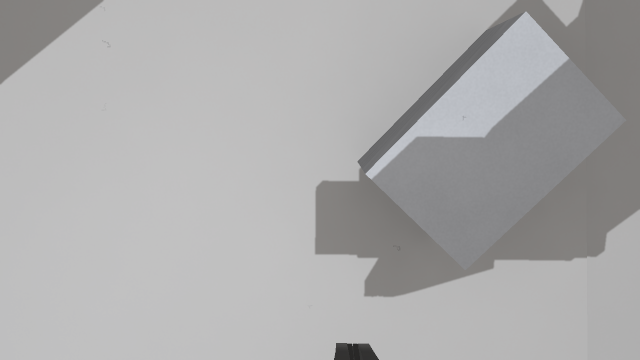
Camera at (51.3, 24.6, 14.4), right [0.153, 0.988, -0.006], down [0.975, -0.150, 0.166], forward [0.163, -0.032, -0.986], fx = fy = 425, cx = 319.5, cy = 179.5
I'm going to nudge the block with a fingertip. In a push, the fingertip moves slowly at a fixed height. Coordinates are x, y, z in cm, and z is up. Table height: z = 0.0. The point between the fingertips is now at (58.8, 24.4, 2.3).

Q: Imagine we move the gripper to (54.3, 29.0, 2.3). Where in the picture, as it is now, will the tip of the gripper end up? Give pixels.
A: (489, 187)

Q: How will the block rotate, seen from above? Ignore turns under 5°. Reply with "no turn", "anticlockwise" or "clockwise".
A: anticlockwise

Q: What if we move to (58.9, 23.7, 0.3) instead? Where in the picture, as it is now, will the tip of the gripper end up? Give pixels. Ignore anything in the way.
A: (329, 325)

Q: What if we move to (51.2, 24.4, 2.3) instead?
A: (313, 103)
